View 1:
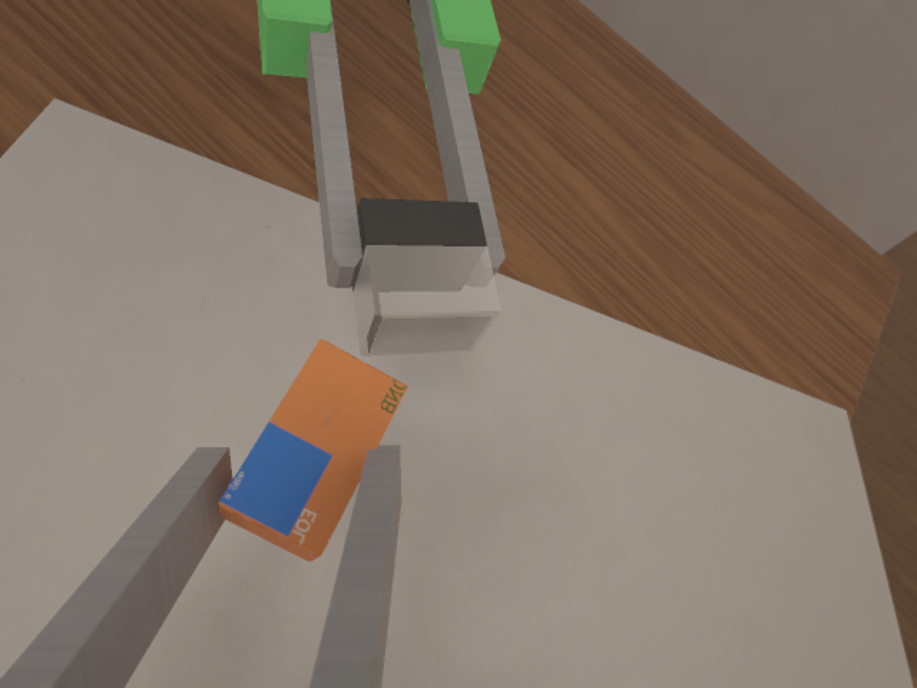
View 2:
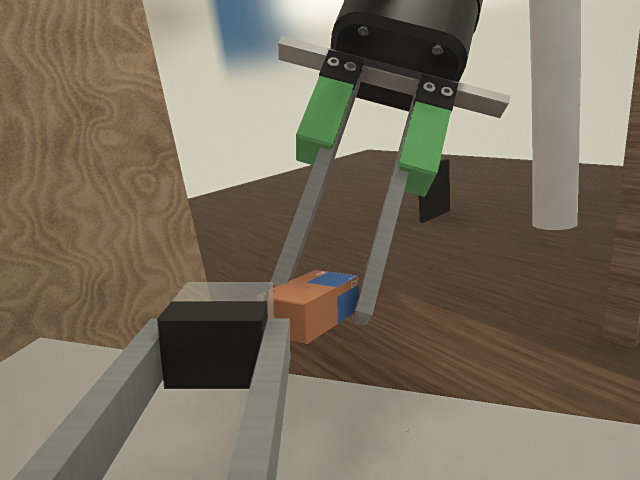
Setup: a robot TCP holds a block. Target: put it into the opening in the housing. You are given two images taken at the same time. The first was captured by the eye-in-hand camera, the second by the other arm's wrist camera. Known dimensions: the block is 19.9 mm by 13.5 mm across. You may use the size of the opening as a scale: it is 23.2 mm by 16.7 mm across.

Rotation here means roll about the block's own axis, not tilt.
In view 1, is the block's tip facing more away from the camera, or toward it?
away
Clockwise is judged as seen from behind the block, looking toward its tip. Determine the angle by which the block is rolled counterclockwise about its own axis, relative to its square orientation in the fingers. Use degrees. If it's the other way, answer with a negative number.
-19
